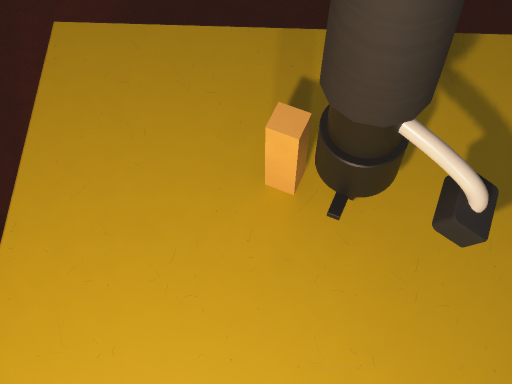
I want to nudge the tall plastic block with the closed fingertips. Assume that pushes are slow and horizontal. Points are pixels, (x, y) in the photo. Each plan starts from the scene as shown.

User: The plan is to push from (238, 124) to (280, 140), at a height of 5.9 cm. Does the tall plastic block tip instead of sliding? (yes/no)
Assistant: yes

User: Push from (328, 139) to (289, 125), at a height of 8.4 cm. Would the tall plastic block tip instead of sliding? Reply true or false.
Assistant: true

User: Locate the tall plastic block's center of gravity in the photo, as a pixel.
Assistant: (286, 151)
